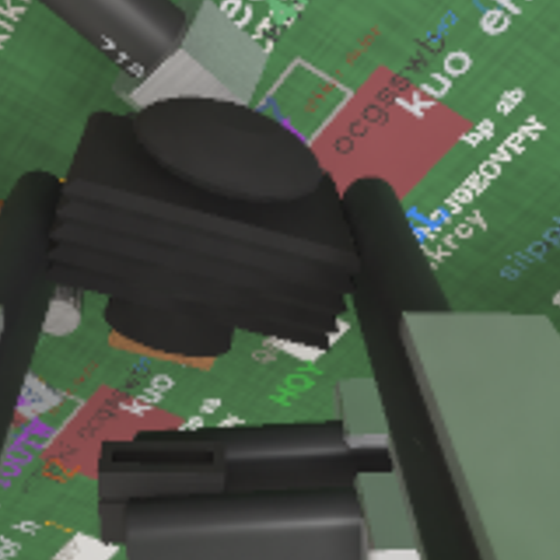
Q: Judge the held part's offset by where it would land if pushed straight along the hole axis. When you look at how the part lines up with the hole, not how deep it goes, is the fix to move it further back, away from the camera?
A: Yes
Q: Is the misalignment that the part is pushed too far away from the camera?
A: No
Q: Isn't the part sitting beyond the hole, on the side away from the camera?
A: No
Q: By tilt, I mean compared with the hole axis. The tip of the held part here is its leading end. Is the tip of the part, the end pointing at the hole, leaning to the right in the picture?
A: No
